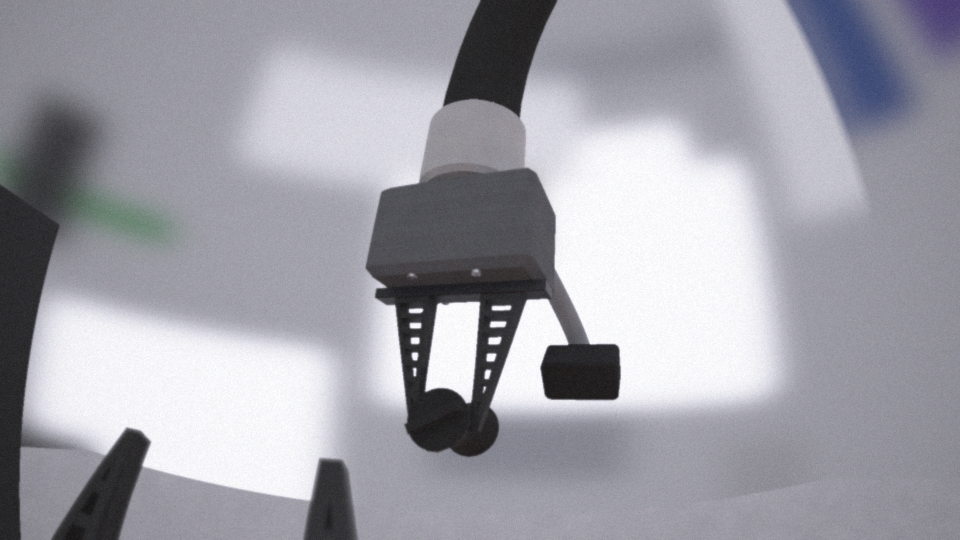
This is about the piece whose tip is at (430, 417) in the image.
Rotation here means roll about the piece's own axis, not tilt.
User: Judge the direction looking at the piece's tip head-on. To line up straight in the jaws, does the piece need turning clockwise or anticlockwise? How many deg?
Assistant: 28° clockwise
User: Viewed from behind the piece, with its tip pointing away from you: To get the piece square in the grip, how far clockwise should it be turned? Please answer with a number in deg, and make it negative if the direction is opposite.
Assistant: -28
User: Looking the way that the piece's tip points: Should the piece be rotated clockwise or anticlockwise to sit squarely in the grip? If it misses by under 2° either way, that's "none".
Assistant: Anticlockwise
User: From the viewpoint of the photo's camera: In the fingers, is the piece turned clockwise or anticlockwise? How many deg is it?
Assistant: 28° anticlockwise
